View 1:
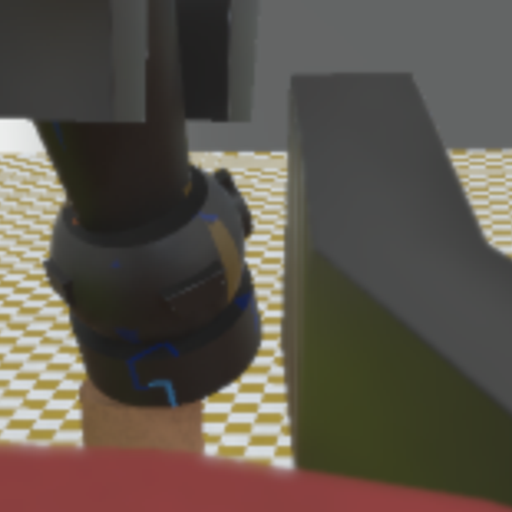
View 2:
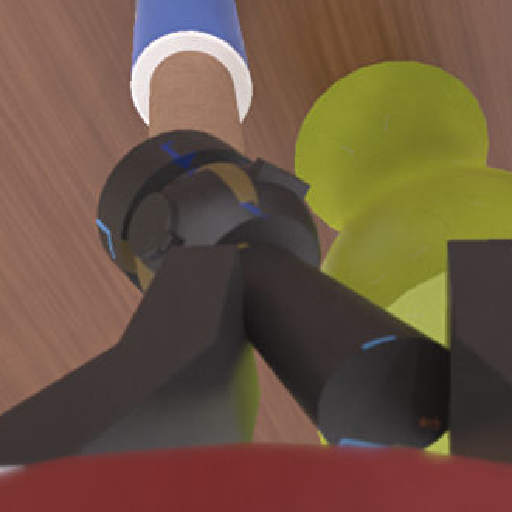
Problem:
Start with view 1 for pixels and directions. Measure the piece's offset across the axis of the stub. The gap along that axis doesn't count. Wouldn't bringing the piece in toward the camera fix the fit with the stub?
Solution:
Yes
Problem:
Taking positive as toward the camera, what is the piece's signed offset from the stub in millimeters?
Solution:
-1.5 mm
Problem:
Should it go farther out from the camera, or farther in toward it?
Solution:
Farther in toward the camera, 1.5 mm.
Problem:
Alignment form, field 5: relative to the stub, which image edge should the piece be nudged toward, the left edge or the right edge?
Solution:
Left edge
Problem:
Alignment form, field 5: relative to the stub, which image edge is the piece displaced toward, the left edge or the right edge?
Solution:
Right edge
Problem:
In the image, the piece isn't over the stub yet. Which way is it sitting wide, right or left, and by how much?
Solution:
Right, 4.7 mm
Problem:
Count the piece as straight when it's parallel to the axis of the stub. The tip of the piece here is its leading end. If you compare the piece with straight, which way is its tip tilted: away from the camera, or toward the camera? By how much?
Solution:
Away from the camera, 23 degrees
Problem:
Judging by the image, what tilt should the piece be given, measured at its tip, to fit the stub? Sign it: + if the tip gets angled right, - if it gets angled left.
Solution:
-9°
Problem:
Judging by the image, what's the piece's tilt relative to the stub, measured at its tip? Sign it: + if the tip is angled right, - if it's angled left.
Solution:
9°
